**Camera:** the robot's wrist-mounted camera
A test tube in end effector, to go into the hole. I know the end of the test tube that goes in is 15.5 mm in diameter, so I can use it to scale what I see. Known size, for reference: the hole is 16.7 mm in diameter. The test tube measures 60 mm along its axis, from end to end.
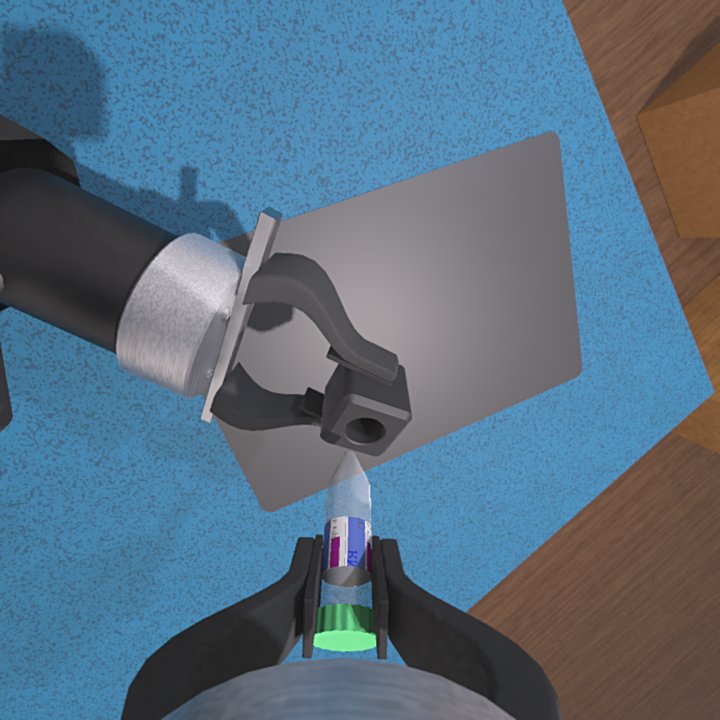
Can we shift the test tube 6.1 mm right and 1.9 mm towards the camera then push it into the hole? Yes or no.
Yes. It's already straight, so go ahead.
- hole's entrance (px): [364, 431]
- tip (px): [349, 454]
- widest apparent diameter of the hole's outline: 40 px
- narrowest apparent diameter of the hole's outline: 26 px
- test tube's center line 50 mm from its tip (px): [346, 599]
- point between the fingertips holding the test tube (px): [347, 556]
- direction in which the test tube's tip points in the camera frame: [0.01, -0.62, 0.78]
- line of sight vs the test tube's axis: 54 deg
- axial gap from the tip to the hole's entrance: 9.6 mm
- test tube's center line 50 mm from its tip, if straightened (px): [346, 599]
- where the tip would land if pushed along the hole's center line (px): [349, 434]
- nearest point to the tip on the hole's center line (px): [365, 451]
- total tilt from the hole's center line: 0 deg
